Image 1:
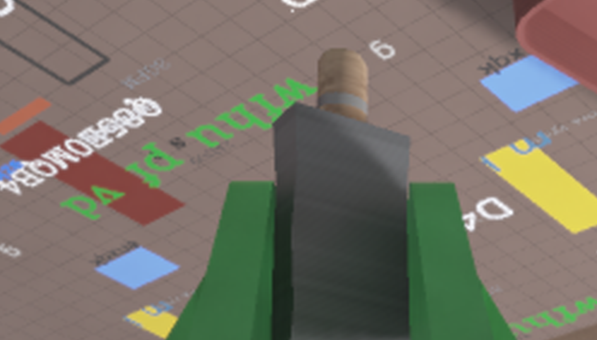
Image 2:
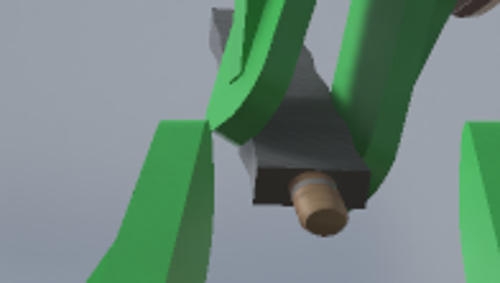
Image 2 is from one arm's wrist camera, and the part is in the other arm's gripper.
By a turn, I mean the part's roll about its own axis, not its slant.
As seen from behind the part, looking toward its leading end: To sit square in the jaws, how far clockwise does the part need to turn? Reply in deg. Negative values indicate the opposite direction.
-30.0

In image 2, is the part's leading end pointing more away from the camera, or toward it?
toward

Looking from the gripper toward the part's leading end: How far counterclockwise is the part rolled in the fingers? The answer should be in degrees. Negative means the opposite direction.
-30.0
